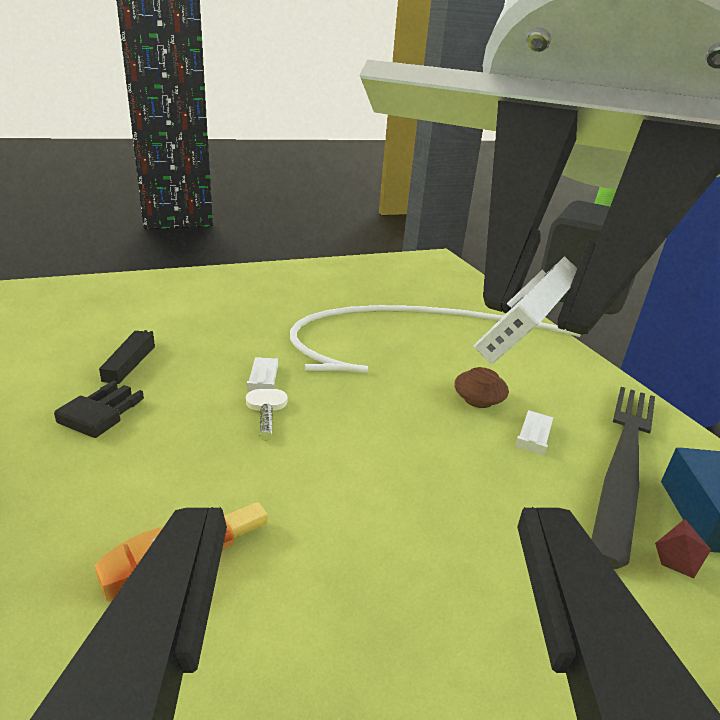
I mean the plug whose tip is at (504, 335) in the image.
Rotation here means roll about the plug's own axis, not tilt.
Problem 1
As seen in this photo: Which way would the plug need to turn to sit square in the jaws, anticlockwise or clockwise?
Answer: Anticlockwise

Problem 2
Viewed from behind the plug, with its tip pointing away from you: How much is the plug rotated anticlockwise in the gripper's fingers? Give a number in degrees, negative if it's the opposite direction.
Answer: 31

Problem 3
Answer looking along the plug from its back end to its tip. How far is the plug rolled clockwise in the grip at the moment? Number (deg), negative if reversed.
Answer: -31

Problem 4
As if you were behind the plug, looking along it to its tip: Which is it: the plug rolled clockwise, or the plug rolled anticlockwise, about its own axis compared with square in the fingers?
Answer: Anticlockwise
